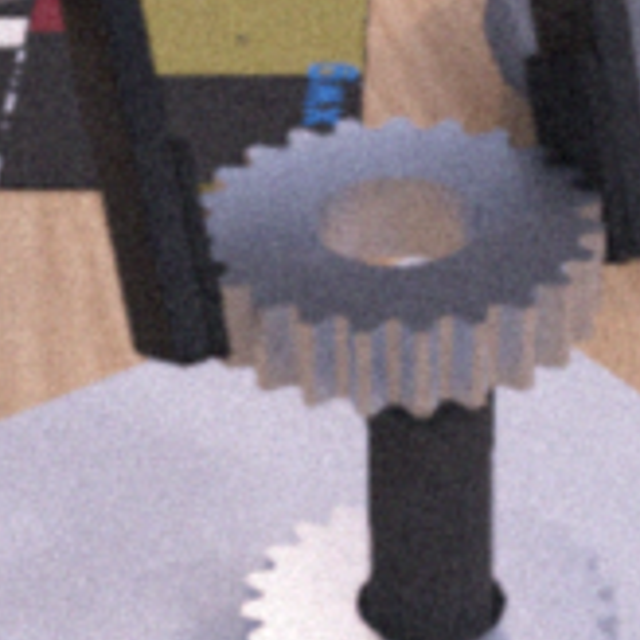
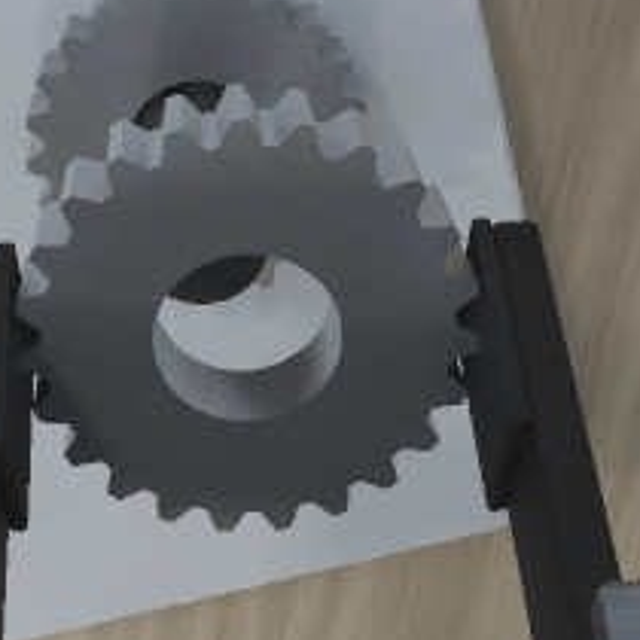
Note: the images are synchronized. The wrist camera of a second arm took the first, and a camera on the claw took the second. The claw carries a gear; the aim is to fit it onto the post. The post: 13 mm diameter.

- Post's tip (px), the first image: (430, 387)
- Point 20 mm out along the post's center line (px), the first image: (429, 210)

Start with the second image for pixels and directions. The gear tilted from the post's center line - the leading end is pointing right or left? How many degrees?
0 deg
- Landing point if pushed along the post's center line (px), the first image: (398, 395)
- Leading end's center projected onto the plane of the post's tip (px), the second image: (237, 243)
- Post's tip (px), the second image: (201, 245)

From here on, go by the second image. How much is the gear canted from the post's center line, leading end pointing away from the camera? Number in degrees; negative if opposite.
0
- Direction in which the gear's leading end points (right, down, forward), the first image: [0.01, 0.75, 0.67]
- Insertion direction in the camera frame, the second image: [0.01, -0.41, 0.91]
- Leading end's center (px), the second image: (242, 293)
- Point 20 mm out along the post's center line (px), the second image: (206, 342)
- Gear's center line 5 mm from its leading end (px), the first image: (396, 255)
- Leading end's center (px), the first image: (397, 300)
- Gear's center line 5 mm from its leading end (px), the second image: (245, 318)

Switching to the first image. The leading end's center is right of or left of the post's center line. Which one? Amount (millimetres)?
Left, 3.2 mm

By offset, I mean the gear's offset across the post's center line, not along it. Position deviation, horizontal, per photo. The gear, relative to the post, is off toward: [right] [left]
Left
